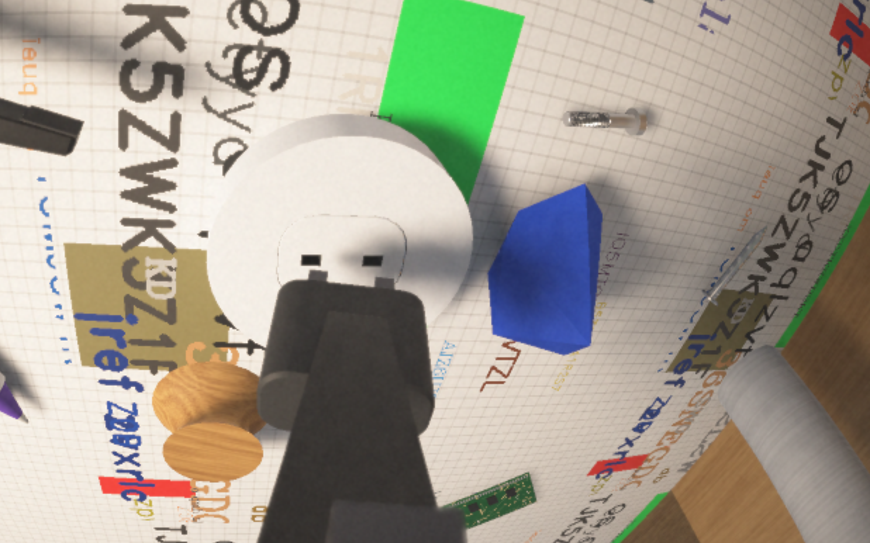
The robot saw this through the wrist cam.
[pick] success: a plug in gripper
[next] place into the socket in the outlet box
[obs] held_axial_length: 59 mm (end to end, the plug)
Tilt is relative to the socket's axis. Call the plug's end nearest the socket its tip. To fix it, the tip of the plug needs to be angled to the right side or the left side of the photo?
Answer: It needs to be angled to the left side.

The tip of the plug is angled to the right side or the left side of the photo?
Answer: It is angled to the right side.

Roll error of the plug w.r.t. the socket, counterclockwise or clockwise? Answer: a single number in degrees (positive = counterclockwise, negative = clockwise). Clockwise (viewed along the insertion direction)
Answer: 0.0

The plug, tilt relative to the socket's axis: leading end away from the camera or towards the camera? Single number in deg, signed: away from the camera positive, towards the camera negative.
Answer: 3.6

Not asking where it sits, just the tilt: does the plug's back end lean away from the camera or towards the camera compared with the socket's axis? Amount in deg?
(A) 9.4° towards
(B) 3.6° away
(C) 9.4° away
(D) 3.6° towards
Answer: D

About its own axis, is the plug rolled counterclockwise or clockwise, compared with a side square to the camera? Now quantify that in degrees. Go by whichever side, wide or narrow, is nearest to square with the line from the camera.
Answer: 4.8° clockwise

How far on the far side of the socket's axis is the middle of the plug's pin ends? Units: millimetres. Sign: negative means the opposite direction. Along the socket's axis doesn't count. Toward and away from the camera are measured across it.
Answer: -1

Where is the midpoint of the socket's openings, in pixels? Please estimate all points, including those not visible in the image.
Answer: (342, 260)

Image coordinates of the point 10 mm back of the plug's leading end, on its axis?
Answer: (350, 295)

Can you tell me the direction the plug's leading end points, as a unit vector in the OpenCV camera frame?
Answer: [0.03, -0.60, 0.80]

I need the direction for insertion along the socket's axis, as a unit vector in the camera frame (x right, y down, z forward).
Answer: [-0.16, -0.61, 0.78]

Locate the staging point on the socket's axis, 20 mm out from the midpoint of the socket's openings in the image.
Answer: (351, 295)

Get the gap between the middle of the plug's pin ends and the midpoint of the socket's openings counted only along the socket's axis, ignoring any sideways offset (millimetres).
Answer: 12

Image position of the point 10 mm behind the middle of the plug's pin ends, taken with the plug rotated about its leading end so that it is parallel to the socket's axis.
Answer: (356, 296)

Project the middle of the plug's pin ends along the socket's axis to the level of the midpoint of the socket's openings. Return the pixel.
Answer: (345, 257)
